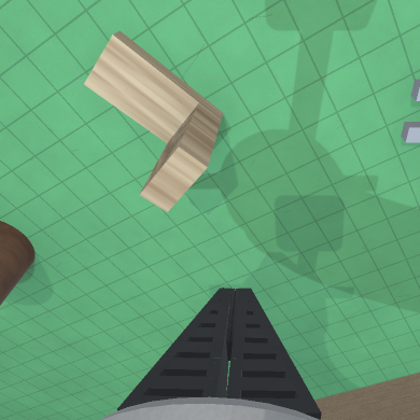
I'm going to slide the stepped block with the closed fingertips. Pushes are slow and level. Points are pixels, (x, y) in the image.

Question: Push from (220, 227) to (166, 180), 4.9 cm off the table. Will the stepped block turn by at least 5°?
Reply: Yes.
